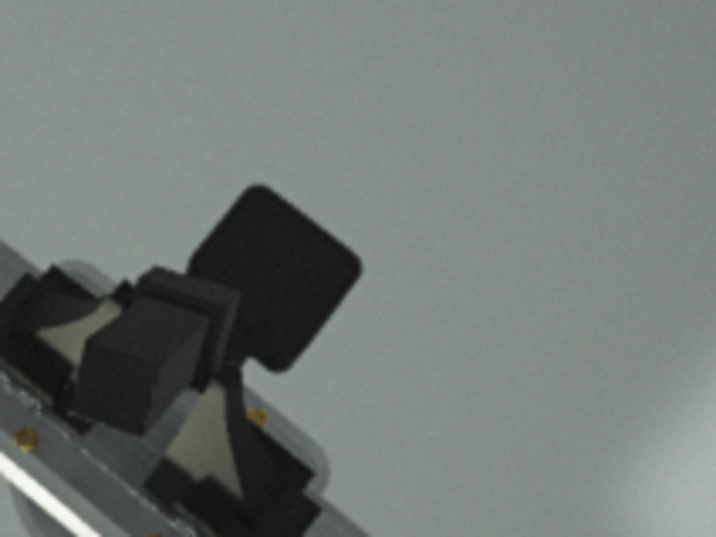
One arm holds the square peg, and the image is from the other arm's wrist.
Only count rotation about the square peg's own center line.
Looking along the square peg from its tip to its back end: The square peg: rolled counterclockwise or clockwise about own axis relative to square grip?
Counterclockwise
